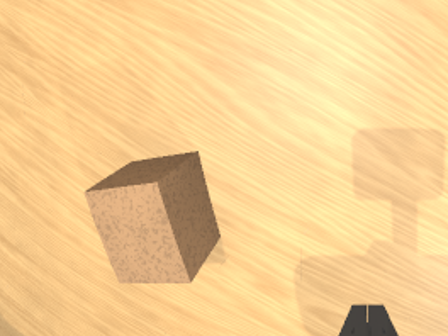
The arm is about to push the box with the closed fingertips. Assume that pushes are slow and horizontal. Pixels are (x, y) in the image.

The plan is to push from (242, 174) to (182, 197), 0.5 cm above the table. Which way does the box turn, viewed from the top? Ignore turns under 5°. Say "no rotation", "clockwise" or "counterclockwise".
no rotation
